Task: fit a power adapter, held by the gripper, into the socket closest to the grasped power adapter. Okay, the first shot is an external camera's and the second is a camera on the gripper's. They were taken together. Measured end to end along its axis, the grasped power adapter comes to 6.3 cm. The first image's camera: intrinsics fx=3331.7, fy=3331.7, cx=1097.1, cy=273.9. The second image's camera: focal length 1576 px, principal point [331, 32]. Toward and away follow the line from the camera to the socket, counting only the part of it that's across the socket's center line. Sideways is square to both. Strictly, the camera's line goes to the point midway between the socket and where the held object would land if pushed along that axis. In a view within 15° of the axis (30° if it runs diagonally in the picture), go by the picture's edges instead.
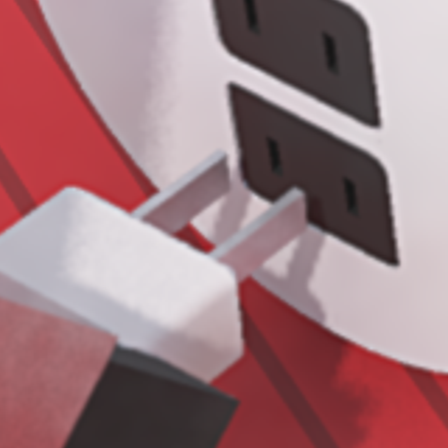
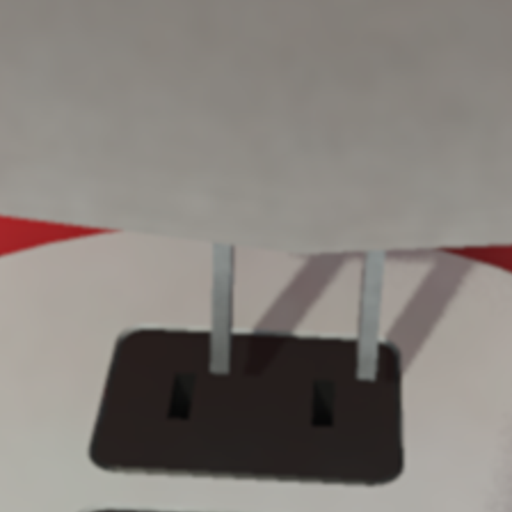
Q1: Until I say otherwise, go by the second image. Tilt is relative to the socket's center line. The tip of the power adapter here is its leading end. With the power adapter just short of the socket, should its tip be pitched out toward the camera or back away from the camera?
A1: Out toward the camera
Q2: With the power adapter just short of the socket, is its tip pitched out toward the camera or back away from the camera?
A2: Back away from the camera
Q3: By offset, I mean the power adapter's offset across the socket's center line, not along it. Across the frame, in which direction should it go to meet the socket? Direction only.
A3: left
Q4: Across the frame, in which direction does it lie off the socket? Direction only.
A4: right
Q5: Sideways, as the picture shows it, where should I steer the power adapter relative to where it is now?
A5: Further left
